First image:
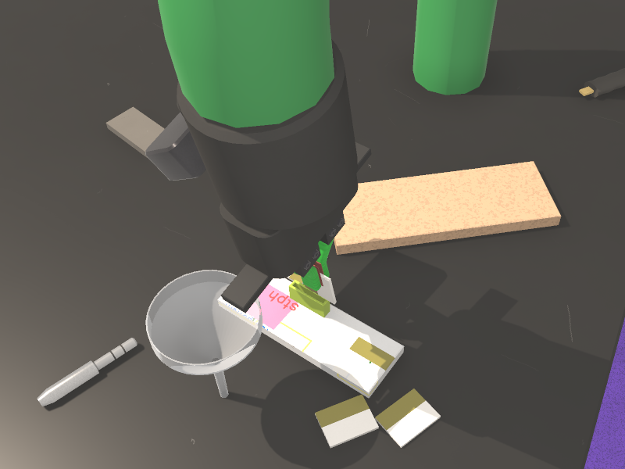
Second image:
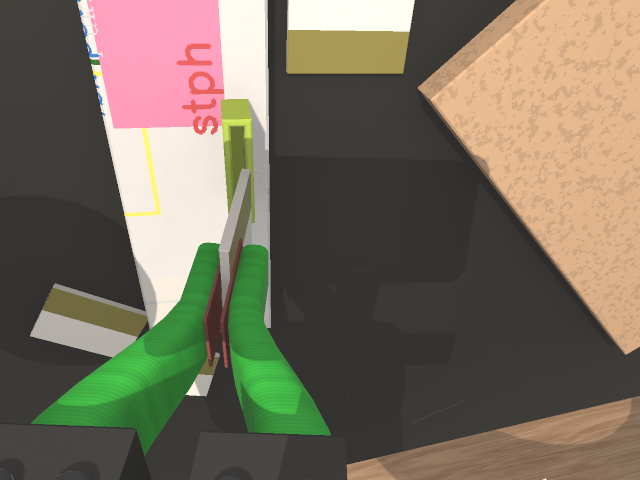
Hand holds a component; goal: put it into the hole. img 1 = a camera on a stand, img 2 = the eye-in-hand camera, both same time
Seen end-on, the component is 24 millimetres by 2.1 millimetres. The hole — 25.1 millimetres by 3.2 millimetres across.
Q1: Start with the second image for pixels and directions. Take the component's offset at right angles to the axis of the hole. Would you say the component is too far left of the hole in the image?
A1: No
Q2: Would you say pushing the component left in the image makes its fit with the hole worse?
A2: No
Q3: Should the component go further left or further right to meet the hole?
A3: left
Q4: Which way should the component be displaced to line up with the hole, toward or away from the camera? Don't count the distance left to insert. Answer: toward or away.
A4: toward
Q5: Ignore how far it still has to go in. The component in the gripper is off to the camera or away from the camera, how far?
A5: Away from the camera, 9 mm.
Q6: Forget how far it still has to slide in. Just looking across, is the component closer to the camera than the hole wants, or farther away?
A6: farther away
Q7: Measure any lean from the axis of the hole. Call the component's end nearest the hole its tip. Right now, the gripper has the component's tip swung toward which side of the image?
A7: Right
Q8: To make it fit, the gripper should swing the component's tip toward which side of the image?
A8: Left
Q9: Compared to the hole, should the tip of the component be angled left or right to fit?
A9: Left.
